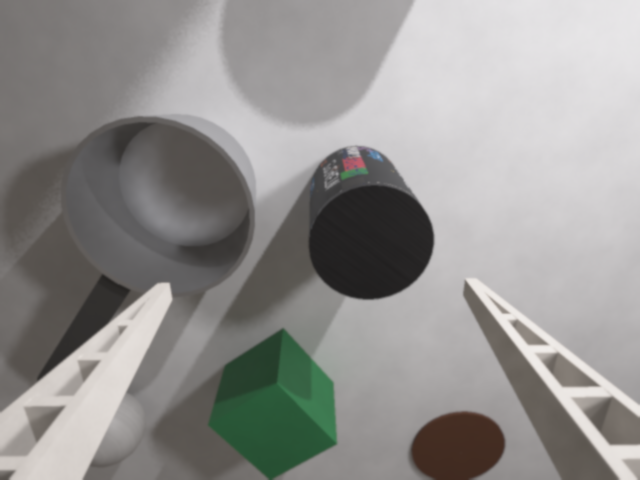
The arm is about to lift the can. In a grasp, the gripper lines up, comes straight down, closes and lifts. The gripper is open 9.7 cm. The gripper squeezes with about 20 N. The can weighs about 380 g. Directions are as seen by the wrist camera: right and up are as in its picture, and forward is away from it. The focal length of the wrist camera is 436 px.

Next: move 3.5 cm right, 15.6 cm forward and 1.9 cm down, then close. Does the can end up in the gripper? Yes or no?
No

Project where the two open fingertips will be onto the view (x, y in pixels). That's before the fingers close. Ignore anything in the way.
[298, 292] and [439, 290]

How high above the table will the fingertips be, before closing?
8.3 cm
